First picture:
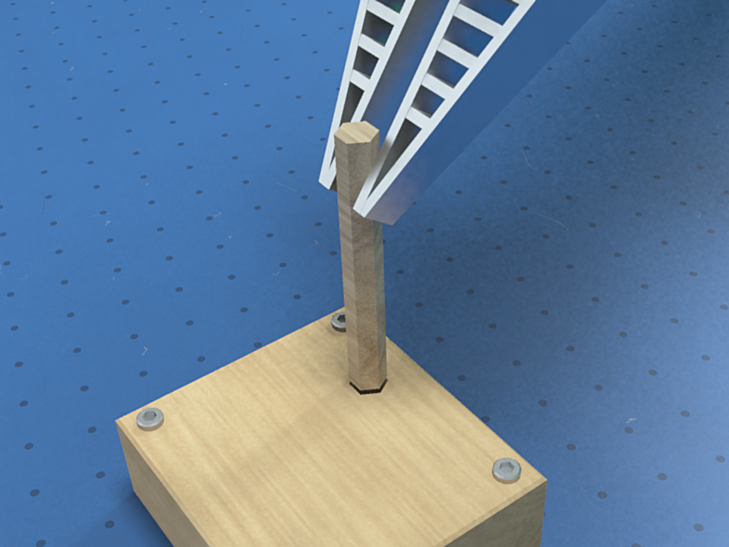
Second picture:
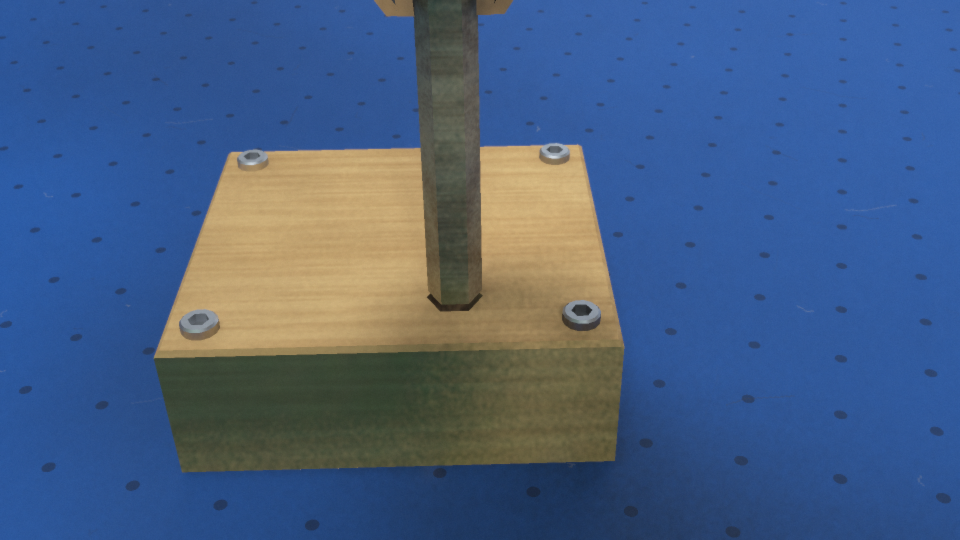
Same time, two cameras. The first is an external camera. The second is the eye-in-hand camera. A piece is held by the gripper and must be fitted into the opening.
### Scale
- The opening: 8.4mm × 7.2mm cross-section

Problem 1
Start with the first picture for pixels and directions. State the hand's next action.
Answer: It's lined up and straight, so slide it straight in.
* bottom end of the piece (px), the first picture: x=368, y=377
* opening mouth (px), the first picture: x=368, y=381
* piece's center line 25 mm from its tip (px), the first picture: x=363, y=286
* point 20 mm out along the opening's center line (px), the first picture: x=365, y=310
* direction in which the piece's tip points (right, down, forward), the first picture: [0.04, 0.78, 0.63]
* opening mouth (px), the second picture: x=454, y=296
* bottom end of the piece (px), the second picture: x=455, y=290
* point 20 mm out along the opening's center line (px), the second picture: x=450, y=178
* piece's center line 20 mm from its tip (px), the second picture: x=451, y=171
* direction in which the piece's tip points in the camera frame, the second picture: [0.01, 0.82, 0.57]
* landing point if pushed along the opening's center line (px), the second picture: x=455, y=296
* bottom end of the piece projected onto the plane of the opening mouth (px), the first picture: x=368, y=381
